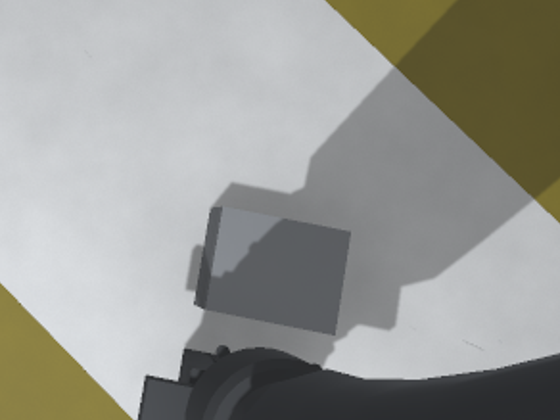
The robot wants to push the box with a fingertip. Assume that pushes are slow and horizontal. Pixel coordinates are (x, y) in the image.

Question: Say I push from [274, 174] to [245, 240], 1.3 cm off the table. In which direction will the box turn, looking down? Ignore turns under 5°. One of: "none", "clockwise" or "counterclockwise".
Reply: counterclockwise

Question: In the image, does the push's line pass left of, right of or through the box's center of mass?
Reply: Left of it

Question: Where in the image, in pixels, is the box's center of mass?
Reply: [270, 269]
